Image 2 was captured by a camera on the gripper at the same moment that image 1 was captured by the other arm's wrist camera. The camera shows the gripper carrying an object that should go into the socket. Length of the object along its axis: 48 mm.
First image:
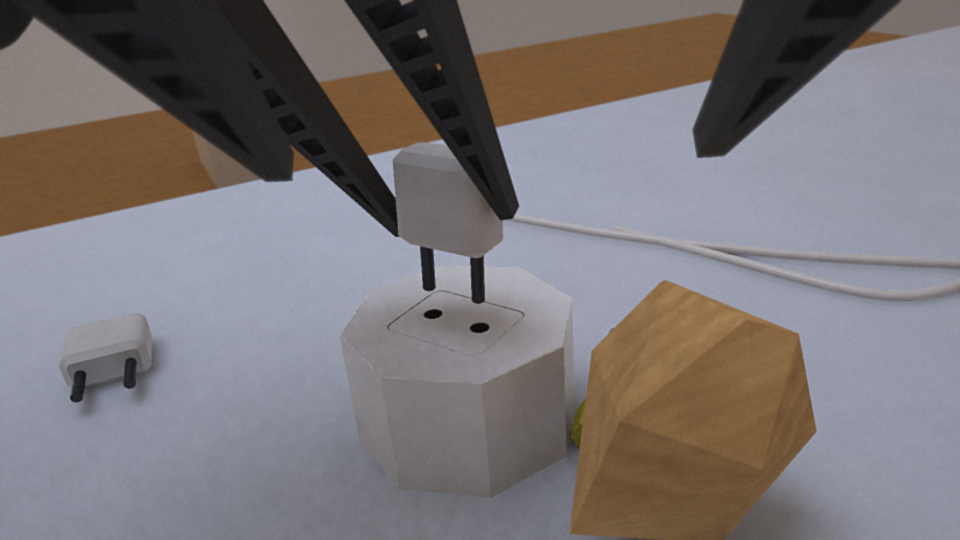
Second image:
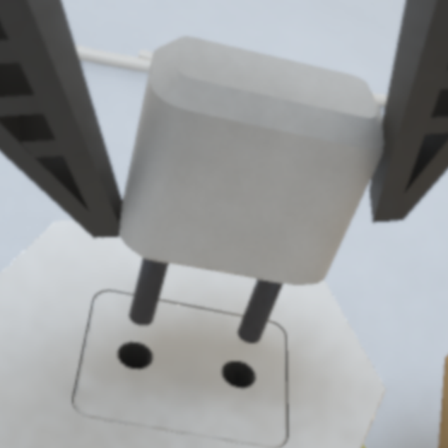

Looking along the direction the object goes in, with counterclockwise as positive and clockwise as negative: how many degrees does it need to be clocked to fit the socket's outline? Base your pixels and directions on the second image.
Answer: -3°
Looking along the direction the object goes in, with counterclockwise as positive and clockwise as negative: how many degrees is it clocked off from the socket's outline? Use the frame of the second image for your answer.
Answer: 3°
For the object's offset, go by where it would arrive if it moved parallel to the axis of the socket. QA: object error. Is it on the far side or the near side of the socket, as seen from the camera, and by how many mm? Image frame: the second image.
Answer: Far side, 0.7 mm
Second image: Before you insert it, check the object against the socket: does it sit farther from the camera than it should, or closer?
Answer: Farther
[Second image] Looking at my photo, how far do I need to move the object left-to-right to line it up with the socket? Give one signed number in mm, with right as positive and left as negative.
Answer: +0.7 mm
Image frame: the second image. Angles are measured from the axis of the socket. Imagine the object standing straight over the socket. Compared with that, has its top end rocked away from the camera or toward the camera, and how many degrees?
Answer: Away from the camera, 3 degrees.
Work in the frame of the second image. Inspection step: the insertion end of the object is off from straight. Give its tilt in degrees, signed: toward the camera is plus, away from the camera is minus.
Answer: 3°
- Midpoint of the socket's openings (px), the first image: (455, 320)
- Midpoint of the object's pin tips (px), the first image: (453, 295)
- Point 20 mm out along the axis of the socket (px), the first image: (450, 266)
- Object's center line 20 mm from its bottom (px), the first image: (450, 238)
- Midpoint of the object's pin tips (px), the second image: (195, 327)
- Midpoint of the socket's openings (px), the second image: (187, 365)
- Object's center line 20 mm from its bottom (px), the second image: (224, 239)
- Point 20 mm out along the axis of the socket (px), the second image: (211, 287)
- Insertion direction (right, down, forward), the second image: [-0.24, 0.64, 0.73]
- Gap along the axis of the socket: 9.2 mm
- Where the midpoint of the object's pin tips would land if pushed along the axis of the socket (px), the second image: (184, 361)
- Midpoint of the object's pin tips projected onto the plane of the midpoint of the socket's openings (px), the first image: (455, 319)
